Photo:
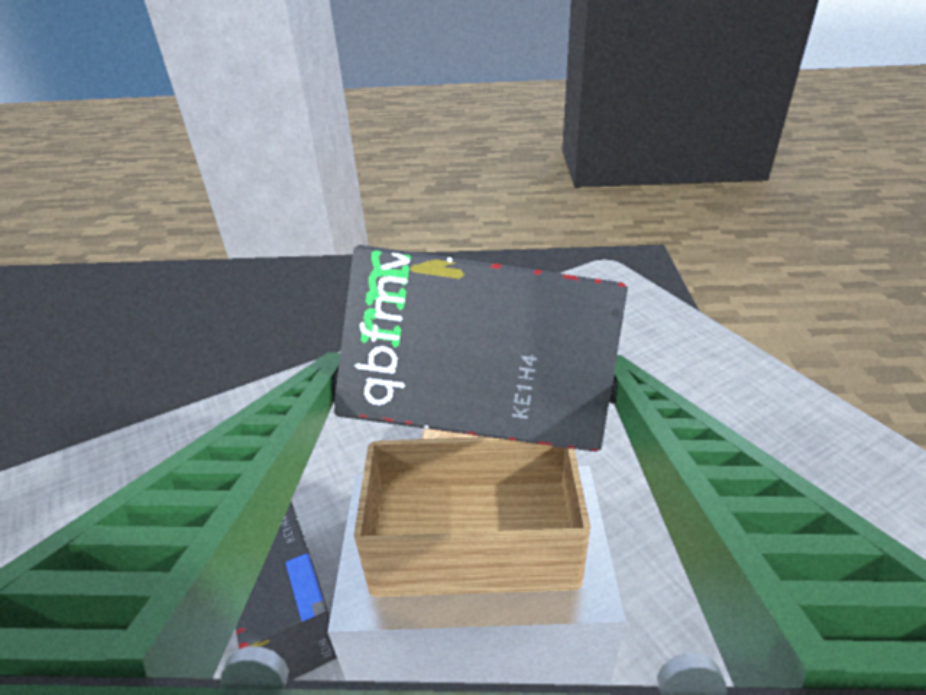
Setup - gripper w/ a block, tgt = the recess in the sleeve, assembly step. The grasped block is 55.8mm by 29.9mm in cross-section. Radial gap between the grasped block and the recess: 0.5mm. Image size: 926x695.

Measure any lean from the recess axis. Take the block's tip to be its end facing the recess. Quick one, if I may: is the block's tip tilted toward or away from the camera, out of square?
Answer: Toward
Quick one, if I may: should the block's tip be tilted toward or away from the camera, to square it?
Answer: Away
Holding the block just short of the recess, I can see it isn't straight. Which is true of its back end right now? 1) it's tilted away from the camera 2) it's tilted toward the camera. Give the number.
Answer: 1
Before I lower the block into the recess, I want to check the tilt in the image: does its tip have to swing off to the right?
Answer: Yes
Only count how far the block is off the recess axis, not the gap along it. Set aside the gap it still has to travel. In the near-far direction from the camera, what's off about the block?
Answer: It's too near the camera.
